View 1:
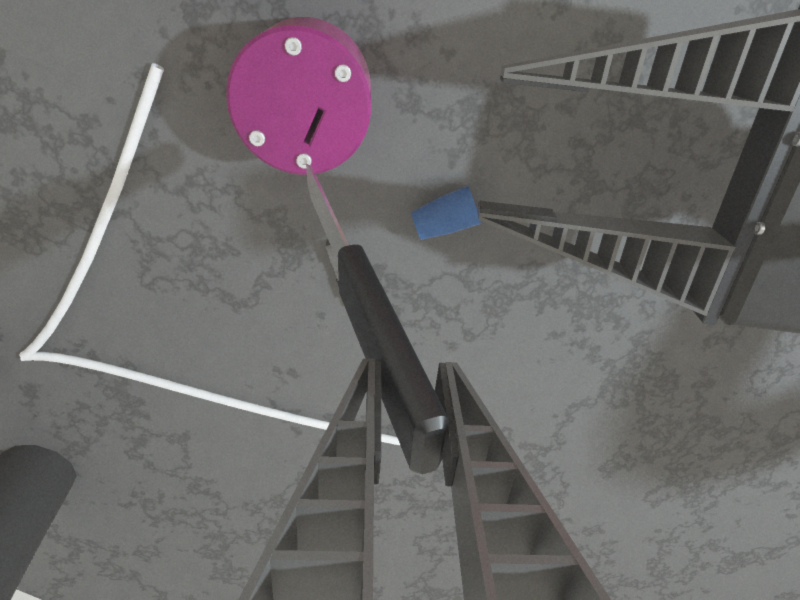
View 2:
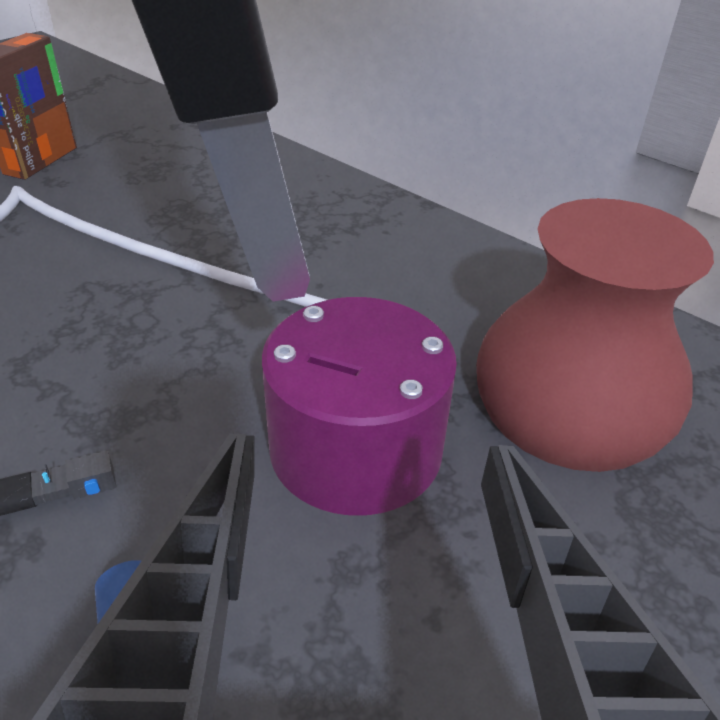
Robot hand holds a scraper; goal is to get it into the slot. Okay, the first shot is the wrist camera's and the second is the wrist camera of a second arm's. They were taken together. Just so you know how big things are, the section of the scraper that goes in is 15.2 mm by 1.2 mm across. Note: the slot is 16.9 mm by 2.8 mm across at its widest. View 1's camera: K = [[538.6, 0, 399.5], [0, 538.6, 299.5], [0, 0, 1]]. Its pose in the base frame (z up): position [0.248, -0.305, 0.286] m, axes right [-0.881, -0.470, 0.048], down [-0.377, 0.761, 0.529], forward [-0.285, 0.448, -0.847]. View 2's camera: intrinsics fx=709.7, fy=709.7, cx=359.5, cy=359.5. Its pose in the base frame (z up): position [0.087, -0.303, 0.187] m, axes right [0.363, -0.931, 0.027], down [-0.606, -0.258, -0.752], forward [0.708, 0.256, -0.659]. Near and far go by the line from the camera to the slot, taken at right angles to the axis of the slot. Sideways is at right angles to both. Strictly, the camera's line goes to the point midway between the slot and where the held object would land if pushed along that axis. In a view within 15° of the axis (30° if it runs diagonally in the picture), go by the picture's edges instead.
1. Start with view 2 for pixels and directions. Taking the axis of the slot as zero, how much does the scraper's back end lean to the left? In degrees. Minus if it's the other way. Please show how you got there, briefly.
Leading end at (288, 298)
50 mm back along its center line: (249, 172)
If it were straight, that would be at (280, 135)
The difference has a component of 30.2 px to the left
At about 4.18 px/mm, that's 30.2 / 4.18 = 7.2 mm
Its back end leans asin(7.2 / 50) = 8° that way, so its leading end points to the right
=> 8
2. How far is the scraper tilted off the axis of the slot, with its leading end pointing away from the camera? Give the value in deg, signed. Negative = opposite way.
17
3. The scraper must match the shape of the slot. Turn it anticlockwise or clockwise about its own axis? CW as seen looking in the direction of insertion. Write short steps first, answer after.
Across its leading end, its midline runs from (272, 300) to (304, 295)
Matched to the slot, that would run from (274, 294) to (303, 302)
So it's rolled about 27° anticlockwise
=> Clockwise
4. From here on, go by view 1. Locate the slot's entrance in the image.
(313, 127)
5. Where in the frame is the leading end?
(307, 174)
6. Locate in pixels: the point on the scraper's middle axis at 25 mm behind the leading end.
(320, 203)
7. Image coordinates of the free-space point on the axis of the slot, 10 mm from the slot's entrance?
(311, 133)
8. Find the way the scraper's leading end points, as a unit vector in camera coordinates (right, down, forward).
[-0.33, -0.63, 0.71]
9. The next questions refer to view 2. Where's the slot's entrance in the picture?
(332, 364)
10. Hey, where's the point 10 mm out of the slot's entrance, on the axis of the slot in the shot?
(332, 339)
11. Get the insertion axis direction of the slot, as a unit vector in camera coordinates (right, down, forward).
[-0.03, 0.75, 0.66]
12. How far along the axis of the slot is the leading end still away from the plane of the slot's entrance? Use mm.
25.7 mm
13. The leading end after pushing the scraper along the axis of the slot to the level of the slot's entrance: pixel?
(291, 363)
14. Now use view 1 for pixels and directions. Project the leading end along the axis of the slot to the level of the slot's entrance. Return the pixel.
(312, 155)
